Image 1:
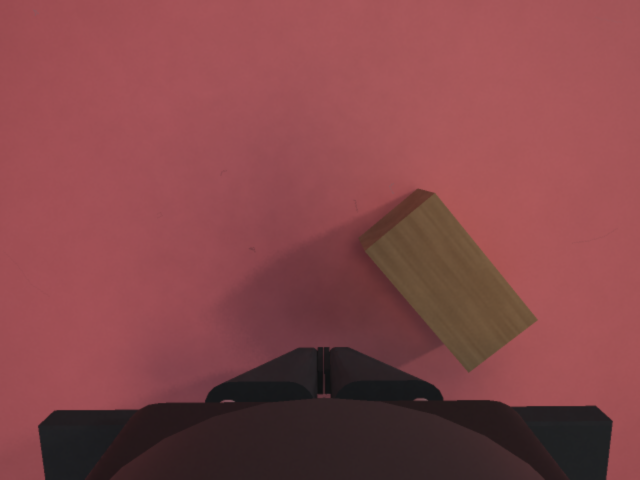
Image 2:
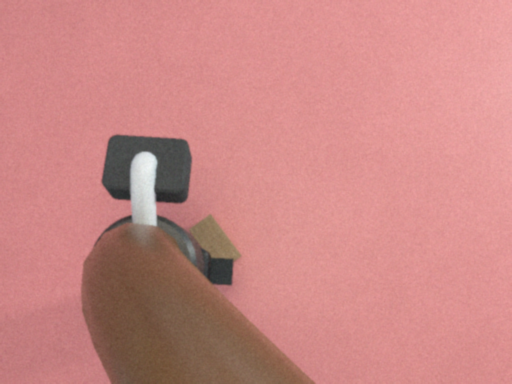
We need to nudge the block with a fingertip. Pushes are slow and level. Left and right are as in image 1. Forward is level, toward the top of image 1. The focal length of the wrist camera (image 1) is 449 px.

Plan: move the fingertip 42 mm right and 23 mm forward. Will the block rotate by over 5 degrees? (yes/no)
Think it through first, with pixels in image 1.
The push goes from (323, 357) to (473, 280).
In image 1, it goes mostly right.
The center of mass is at (441, 276).
The push's line passes below the center of mass.
Pushing right, below the center of mass, turns it counterclockwise.
Answer: yes
